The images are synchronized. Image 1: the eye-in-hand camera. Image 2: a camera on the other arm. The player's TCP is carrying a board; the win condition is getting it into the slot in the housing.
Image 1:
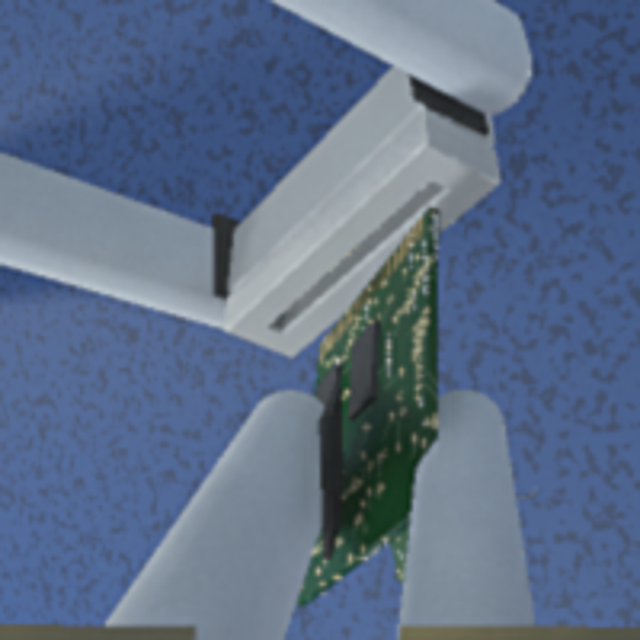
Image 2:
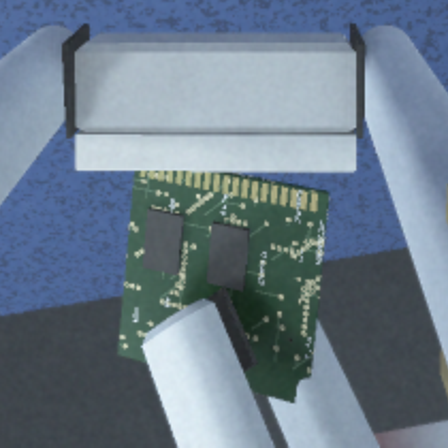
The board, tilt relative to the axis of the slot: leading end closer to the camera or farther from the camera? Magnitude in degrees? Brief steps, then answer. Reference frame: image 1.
If it were straight, the board would be seen about 51° from end-on
It's seen about 55° from end-on
Its tail end leans 55 - 51 = 4° farther from the camera, so its leading end points closer to the camera
Answer: closer, 4 degrees

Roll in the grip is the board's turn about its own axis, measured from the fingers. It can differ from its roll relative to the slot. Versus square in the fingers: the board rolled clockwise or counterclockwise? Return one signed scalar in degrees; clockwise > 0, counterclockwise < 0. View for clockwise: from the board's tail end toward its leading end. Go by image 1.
28

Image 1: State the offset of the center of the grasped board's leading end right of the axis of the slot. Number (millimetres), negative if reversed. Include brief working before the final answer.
Leading end at [373, 282], slot at [351, 263]
Gap along the axis ≈ 3.8 mm
Pushed straight in, it lands at [373, 263]
Its miss has a component of 21.4 px right
Scale that way ≈ 6.55 px/mm
Offset = 21.4 / 6.55 = 3.3 mm
Answer: 3.3

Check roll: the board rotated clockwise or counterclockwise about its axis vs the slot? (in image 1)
counterclockwise
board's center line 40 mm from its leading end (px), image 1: [359, 543]
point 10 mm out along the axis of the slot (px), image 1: [351, 315]
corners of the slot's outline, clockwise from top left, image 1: [270, 327], [432, 183], [445, 190], [283, 332]
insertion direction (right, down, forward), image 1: [-0.05, -0.76, 0.65]
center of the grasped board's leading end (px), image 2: [229, 172]
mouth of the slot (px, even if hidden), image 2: [218, 158]
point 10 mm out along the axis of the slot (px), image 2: [219, 208]
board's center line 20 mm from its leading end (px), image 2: [220, 269]
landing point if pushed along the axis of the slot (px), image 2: [229, 154]

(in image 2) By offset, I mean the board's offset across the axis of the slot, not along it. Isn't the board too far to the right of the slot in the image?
Yes

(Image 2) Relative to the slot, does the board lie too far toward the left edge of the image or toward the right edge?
It lies too far toward the right edge.
